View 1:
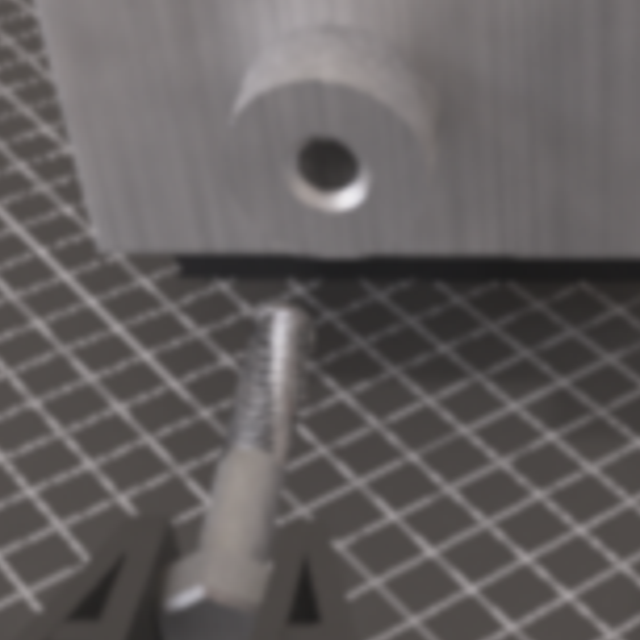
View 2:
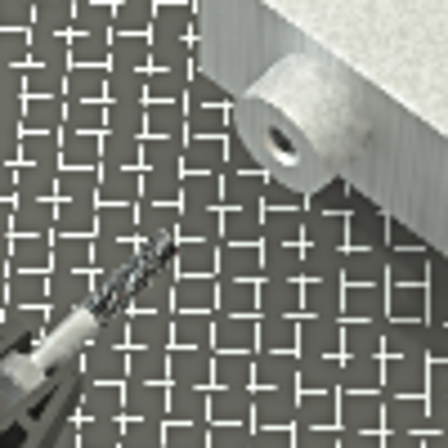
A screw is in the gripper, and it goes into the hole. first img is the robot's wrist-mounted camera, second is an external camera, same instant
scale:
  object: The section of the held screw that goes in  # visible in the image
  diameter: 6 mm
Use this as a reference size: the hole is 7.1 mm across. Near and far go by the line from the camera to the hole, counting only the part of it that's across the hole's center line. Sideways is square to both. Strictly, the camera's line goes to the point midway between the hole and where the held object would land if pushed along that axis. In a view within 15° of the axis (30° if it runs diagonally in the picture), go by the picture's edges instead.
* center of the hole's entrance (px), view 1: (326, 172)
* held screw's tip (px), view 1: (284, 329)
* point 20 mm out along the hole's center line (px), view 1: (299, 276)
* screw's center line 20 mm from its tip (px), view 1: (254, 460)
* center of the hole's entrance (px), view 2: (278, 145)
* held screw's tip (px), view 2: (169, 242)
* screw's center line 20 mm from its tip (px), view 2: (95, 313)
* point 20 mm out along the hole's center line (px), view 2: (203, 212)
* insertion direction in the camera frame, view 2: [0.70, -0.65, 0.30]
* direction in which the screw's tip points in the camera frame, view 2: [0.68, -0.66, 0.31]
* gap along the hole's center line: 2.9 cm
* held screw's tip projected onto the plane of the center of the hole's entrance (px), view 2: (277, 145)
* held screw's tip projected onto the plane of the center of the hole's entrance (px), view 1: (326, 173)

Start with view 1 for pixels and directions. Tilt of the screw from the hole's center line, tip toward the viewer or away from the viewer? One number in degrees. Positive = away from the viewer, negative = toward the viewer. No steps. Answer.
1
